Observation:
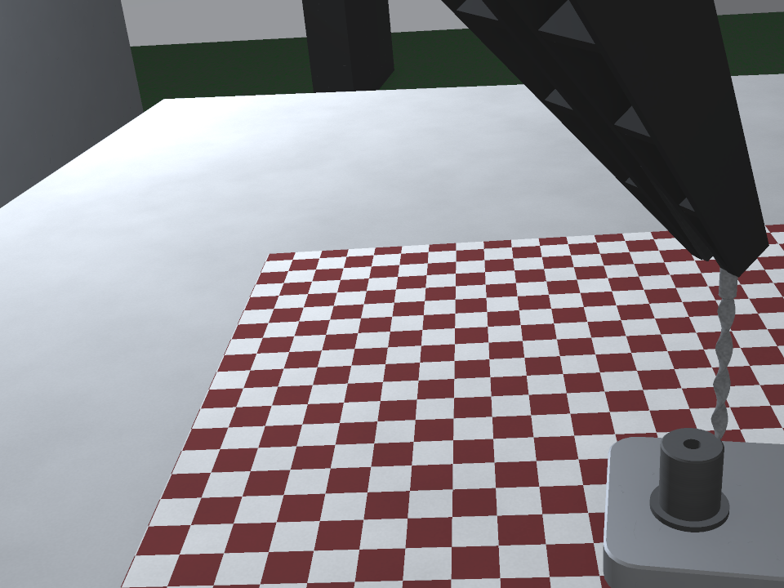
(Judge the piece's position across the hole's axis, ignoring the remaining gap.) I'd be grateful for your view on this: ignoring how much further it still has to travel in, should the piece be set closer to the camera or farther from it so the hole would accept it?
farther
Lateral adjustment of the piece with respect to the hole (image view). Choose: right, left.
Left
